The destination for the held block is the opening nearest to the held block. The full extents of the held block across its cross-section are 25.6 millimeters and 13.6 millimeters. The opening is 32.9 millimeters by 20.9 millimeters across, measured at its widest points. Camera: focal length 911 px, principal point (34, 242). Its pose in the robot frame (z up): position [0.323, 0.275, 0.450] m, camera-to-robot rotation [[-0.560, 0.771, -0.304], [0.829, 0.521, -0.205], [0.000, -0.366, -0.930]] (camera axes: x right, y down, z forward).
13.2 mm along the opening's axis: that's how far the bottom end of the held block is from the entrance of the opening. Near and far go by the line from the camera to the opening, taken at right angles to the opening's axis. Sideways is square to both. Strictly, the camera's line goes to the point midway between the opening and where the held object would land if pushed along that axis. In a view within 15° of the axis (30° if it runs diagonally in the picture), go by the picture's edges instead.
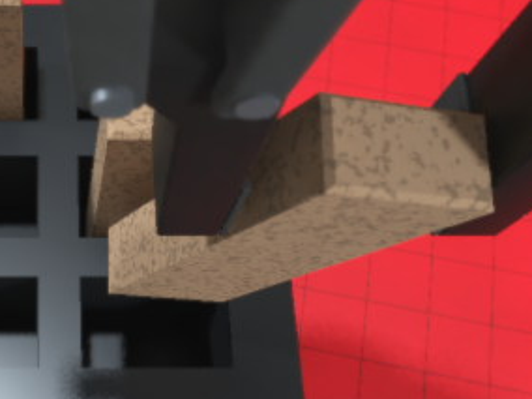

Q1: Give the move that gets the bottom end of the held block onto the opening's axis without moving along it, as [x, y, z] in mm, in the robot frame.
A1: [7.0, 3.9, 0.0]
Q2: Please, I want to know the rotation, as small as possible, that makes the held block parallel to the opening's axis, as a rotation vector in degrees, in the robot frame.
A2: [18, 2, 0]
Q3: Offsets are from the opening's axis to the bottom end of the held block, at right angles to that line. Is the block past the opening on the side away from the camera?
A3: Yes
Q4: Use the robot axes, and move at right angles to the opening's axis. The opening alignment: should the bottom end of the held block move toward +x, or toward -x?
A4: +x
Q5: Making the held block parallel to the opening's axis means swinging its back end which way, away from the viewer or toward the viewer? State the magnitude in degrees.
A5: Away, 1 degree
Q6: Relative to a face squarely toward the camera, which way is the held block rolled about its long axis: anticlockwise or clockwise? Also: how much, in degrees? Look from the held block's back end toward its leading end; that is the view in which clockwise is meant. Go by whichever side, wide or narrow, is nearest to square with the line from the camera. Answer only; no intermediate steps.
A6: Clockwise, 27 degrees
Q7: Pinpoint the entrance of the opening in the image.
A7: (155, 321)
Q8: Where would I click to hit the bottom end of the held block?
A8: (164, 266)
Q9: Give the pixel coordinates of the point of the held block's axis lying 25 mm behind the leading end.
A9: (220, 240)
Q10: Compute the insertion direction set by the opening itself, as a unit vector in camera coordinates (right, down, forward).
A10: [0.00, 0.37, 0.93]
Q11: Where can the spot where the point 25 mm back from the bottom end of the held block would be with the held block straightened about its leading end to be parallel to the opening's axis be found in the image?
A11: (182, 219)
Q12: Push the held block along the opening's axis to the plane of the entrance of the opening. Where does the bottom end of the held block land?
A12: (156, 286)
